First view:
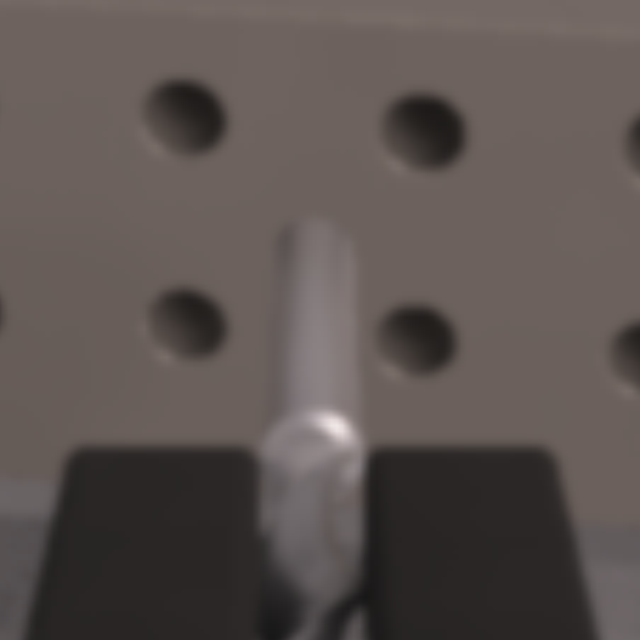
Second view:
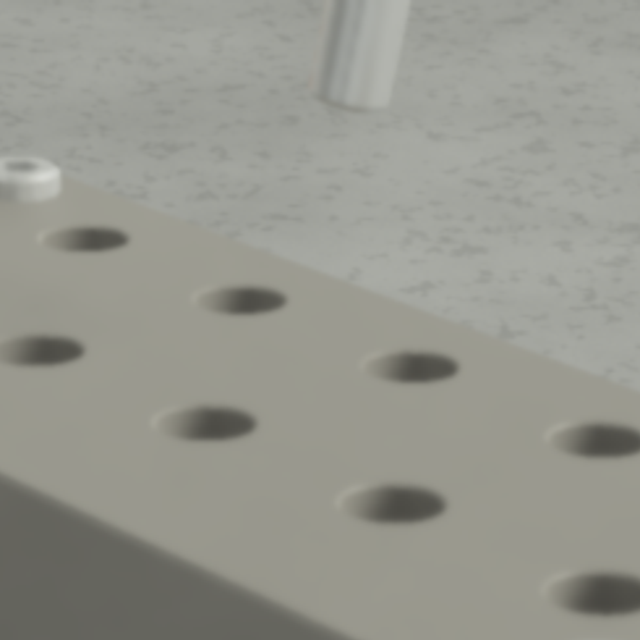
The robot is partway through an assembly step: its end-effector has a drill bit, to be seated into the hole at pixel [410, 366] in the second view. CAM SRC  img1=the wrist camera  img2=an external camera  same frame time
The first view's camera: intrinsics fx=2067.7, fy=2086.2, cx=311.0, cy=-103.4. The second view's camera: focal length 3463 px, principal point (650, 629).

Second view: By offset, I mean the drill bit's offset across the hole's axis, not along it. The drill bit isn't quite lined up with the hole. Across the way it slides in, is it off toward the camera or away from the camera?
away

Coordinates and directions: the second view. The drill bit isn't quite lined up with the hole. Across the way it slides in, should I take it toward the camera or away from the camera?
toward

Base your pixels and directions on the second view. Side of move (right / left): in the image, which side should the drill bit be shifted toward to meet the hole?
Right

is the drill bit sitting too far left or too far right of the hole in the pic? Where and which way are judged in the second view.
too far left

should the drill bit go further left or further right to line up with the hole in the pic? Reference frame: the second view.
further right

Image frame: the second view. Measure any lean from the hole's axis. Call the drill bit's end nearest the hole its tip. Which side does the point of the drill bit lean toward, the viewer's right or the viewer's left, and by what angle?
The viewer's left, 10.6°
